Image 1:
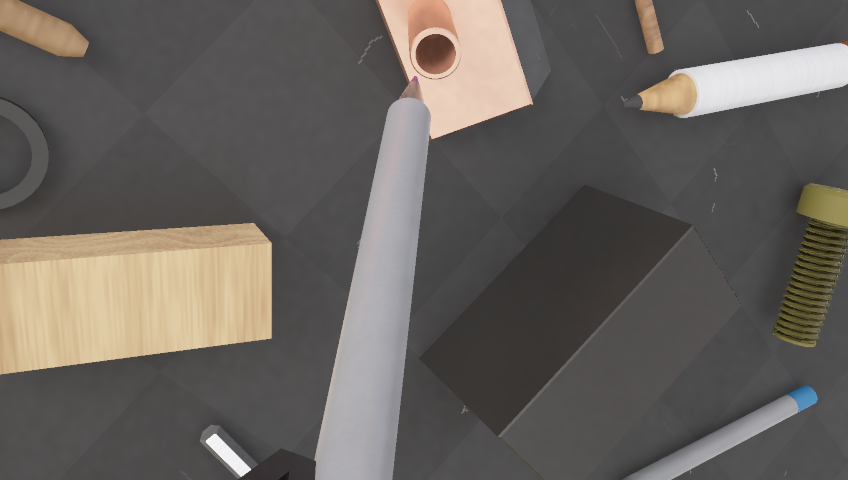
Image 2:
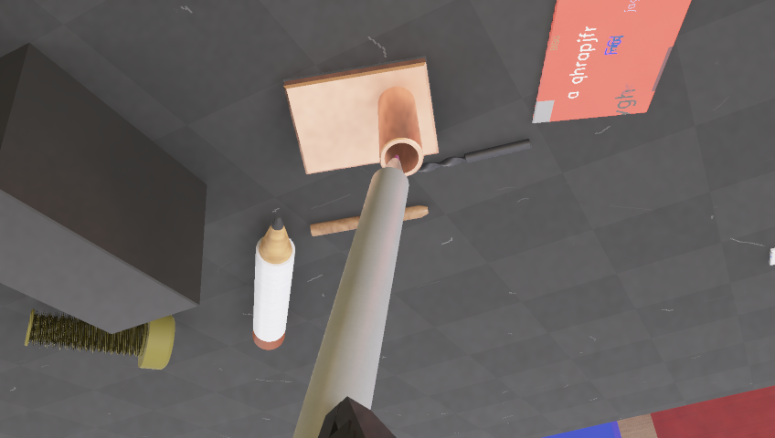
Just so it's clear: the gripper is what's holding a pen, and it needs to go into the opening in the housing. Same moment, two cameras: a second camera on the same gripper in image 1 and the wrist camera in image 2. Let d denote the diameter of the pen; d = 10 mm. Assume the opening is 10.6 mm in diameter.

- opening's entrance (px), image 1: (435, 54)
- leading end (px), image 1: (415, 77)
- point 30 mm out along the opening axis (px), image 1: (441, 88)
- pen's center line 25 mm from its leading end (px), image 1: (407, 124)
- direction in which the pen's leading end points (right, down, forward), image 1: [0.06, -0.59, 0.81]
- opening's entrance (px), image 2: (401, 158)
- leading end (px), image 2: (396, 156)
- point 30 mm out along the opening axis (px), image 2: (406, 207)
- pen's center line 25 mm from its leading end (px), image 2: (388, 189)
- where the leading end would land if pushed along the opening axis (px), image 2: (395, 140)
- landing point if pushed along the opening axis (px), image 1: (414, 66)

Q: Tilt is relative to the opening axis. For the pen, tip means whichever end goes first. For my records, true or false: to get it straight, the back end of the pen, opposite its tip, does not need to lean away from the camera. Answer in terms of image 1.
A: True

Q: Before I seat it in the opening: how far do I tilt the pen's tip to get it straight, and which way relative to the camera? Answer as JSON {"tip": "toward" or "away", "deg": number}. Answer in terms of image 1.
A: {"tip": "away", "deg": 7}

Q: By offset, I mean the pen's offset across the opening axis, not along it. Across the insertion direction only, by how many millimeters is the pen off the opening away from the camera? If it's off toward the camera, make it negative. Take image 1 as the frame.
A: +2.3 mm

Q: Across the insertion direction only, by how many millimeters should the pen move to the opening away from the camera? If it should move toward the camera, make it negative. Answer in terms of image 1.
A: -2.3 mm

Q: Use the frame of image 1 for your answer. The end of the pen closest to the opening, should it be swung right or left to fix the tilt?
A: It should be swung left.

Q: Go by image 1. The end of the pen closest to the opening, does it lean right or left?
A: It leans right.

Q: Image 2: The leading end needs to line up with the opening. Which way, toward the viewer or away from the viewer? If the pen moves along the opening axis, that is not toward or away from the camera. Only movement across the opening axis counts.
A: away

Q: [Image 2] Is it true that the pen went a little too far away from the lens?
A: No

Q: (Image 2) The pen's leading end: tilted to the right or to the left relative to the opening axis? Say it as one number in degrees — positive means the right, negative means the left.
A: 6

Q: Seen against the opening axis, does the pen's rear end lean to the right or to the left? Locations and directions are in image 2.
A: left
